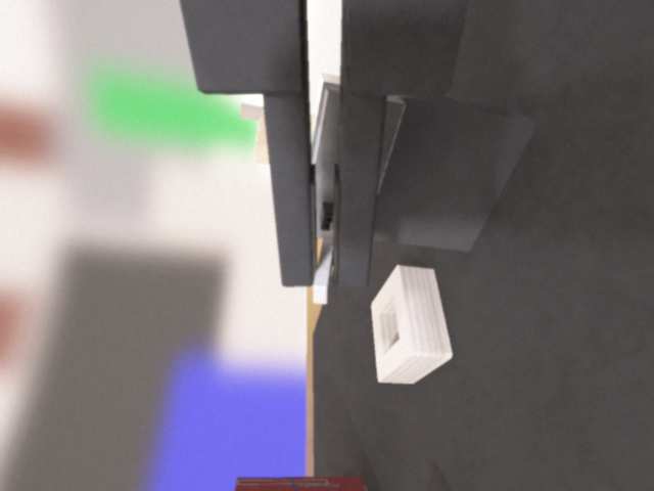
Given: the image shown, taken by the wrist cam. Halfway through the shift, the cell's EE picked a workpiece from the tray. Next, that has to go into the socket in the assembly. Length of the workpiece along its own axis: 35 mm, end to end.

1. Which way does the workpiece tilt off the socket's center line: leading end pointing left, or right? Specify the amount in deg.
9° right

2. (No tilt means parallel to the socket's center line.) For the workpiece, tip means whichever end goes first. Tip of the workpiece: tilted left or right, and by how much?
Right by 9°

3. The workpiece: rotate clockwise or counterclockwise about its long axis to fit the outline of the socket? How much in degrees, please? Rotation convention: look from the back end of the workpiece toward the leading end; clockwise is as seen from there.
Can't tell exactly from this view: somewhere between 34° clockwise and 3° clockwise. I'd look again from closer, or from another side.

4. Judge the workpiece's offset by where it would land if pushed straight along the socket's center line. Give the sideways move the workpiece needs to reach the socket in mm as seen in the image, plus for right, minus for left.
-1.1 mm

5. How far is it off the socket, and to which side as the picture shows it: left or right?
1.1 mm to the right

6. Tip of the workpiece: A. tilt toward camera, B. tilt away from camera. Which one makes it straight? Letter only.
A

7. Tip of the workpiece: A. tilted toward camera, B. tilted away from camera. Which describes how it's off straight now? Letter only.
B

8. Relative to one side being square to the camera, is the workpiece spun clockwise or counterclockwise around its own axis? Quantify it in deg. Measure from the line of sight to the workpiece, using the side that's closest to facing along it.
Hard to tell from this view: somewhere between 20° clockwise and 12° counterclockwise. I'd look again from closer, or from another side.

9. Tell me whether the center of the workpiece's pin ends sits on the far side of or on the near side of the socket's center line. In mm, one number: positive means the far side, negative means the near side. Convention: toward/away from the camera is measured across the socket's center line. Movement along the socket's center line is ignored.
-1.9
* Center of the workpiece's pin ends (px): (332, 226)
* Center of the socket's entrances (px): (328, 223)
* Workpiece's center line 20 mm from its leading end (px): (325, 261)
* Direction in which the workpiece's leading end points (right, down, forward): [0.09, -0.58, 0.81]
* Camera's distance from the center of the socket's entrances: 12.5 cm
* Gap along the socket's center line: 5.3 mm
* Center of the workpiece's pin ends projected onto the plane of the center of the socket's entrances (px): (330, 218)
